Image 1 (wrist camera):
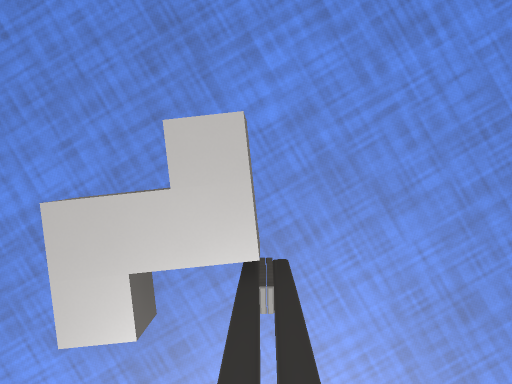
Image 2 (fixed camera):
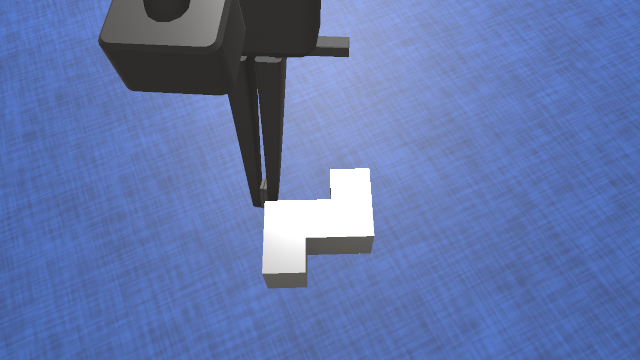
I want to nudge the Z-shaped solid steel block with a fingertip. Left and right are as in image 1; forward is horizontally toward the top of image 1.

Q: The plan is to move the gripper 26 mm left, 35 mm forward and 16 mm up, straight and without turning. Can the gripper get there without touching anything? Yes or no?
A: No
